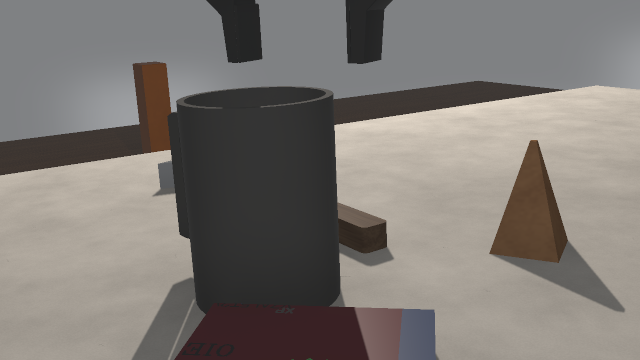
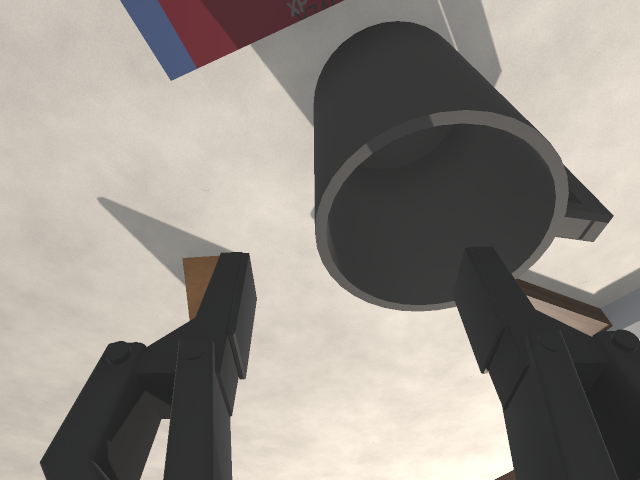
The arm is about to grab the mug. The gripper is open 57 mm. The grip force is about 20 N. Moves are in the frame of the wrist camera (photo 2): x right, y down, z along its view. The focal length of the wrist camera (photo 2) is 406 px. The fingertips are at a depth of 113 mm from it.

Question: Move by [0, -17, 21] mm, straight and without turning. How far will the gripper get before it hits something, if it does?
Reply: All the way

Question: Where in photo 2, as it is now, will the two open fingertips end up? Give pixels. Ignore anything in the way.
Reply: [262, 218] and [434, 214]
